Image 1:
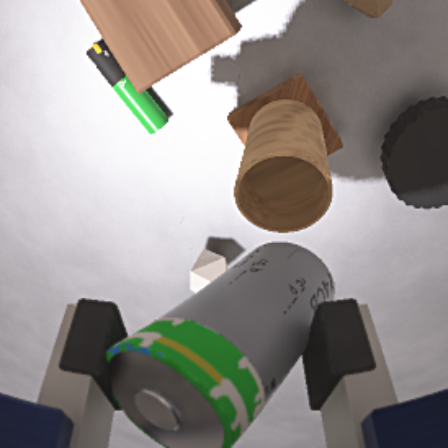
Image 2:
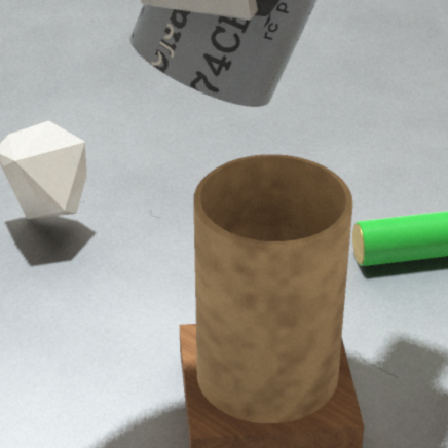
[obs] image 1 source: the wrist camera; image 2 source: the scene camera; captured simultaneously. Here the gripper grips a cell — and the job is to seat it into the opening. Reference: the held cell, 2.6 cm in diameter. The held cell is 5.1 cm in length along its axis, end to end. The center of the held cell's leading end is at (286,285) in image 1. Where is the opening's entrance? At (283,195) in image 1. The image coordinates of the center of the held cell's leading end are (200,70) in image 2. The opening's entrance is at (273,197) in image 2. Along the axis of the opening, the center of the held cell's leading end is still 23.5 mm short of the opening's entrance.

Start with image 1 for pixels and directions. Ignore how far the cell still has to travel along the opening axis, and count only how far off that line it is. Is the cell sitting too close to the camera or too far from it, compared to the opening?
Too far
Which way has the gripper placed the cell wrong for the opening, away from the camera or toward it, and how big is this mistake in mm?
Away from the camera, 13 mm.
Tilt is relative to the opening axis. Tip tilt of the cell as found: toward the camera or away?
As found, the tip is tilted 17° away from the camera.
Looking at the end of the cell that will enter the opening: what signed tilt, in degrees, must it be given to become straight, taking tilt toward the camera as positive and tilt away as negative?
17°
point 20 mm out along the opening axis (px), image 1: (280,239)
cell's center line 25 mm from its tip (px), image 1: (238,336)
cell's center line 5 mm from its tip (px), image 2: (211,43)
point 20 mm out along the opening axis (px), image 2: (276,100)
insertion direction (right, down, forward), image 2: [0.00, 0.73, 0.68]
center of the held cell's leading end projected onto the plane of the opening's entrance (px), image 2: (201,185)
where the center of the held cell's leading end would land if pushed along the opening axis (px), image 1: (288,230)
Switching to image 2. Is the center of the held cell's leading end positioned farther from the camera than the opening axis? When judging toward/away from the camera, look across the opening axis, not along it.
yes
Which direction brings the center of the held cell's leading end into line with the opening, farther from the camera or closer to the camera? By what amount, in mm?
4 mm closer
